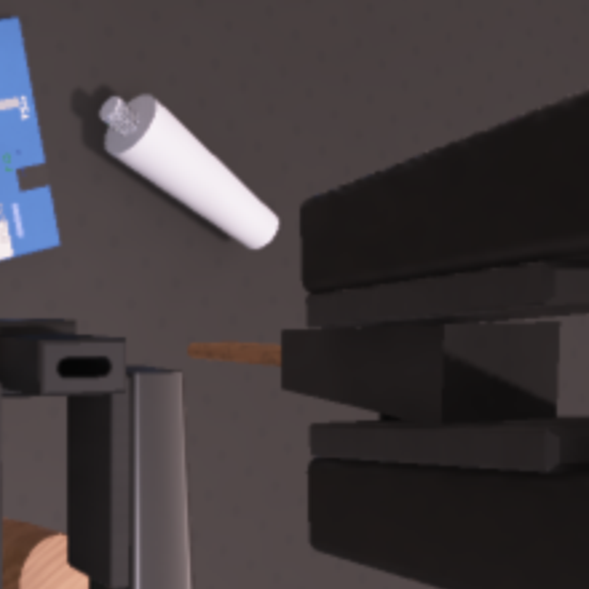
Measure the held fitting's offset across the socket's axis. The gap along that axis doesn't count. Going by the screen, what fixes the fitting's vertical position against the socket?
Bring it lower
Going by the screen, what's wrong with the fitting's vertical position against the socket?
It's high
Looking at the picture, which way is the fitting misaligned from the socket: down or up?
Up
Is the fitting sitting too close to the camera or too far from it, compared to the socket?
Too far
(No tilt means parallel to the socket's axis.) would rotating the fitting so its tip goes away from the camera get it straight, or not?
yes
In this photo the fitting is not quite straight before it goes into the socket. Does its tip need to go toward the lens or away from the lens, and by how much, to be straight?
Away from the lens, 2°
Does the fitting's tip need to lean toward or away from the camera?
It needs to lean away from the camera.
